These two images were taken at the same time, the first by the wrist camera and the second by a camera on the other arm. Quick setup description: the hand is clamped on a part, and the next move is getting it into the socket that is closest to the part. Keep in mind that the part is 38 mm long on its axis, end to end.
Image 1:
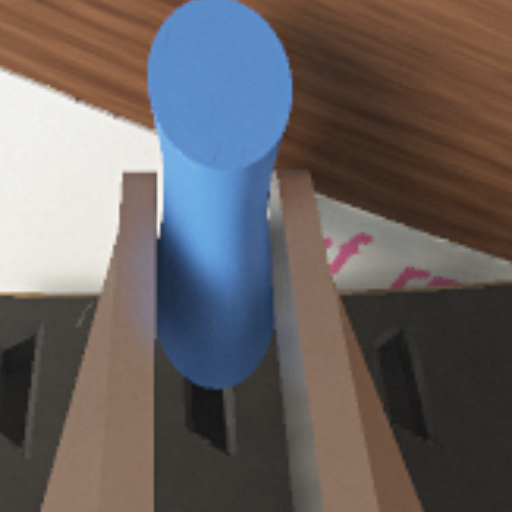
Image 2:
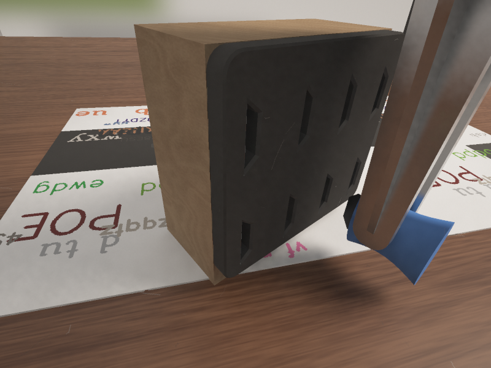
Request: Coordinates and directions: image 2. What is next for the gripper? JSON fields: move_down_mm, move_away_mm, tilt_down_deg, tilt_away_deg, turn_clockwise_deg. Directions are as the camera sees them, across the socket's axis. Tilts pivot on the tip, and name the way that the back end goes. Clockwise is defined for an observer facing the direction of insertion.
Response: {"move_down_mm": -0.1, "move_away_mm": 0.0, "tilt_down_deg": 0, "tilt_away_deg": 0, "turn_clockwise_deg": 0}
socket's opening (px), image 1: (208, 386)
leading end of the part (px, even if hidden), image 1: (211, 323)
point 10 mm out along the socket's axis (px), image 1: (210, 336)
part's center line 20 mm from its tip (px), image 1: (215, 204)
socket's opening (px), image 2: (326, 193)
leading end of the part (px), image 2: (347, 205)
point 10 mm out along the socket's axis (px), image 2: (343, 203)
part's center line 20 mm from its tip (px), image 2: (387, 229)
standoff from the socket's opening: 12 mm
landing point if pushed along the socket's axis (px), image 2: (326, 193)
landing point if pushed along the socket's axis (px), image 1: (209, 386)
